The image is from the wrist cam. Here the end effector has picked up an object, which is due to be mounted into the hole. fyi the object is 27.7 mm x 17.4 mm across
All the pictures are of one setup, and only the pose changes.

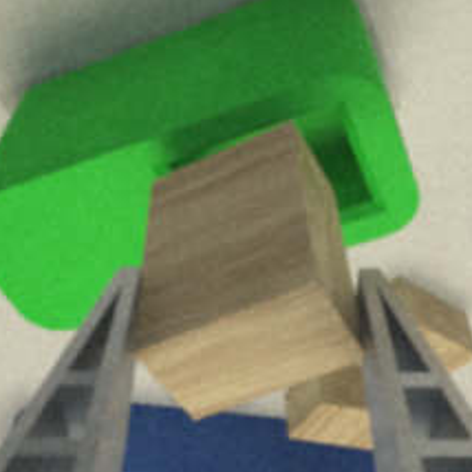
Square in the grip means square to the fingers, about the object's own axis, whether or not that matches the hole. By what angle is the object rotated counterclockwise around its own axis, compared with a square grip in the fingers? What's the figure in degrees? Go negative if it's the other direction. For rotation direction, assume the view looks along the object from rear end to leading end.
27

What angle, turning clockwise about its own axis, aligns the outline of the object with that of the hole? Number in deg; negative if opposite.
5

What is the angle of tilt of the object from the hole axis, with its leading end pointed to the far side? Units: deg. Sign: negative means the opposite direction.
-1

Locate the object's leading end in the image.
(243, 185)

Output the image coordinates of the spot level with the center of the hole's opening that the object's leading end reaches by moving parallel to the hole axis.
(243, 164)

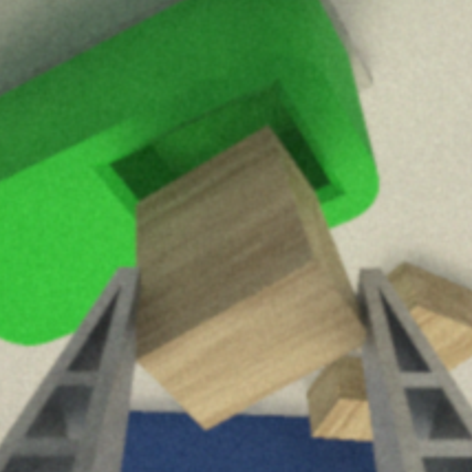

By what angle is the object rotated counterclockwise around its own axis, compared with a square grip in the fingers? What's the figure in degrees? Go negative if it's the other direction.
31

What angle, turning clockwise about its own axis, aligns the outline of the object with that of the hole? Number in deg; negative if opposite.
2

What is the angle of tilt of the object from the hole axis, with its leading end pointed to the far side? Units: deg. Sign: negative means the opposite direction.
5

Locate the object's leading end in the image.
(227, 198)

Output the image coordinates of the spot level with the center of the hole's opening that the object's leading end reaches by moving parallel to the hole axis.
(227, 189)

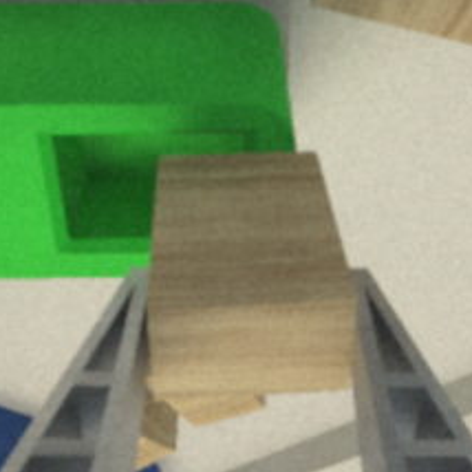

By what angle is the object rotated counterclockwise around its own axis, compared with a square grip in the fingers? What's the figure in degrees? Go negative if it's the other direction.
0

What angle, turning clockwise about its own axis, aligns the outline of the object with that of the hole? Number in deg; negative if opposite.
0

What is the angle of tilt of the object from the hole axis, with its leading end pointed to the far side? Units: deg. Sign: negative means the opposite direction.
2

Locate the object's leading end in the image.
(238, 194)

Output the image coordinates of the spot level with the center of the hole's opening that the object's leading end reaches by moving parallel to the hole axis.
(238, 190)
